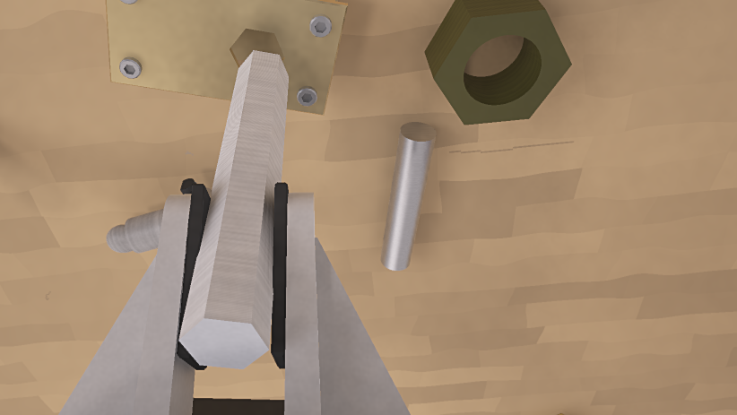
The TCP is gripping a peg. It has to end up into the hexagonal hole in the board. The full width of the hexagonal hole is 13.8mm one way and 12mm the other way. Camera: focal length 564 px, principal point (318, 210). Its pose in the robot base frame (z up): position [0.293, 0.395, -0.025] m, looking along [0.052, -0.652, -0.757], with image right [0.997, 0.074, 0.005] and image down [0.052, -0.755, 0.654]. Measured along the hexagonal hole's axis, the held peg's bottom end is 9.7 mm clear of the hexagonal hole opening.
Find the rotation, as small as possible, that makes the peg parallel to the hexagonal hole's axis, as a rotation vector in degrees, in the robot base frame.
[0, 0, 0]
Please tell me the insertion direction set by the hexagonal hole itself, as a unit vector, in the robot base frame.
[0.00, 0.00, -1.00]
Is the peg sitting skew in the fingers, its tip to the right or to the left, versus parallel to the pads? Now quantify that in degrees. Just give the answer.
0.0°
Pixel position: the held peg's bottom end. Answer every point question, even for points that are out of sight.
(263, 72)
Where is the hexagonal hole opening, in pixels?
(257, 53)
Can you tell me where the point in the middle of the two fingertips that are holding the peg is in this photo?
(244, 198)
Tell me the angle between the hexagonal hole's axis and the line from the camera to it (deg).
25.9
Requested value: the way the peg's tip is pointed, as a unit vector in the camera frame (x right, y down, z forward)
[-0.01, -0.65, 0.76]
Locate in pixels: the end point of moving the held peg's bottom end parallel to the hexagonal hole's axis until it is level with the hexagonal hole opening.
(266, 54)
